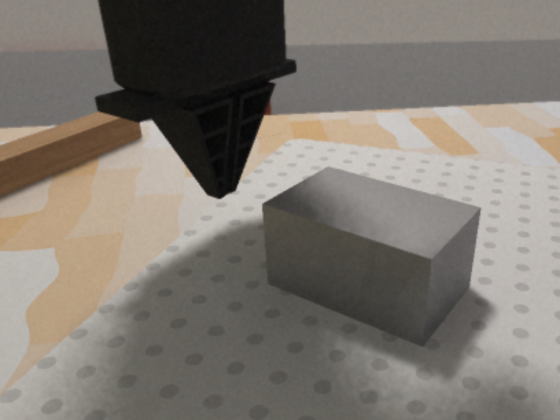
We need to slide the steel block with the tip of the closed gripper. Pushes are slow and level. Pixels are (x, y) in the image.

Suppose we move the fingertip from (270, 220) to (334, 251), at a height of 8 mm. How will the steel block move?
It slides along with almost no turn.
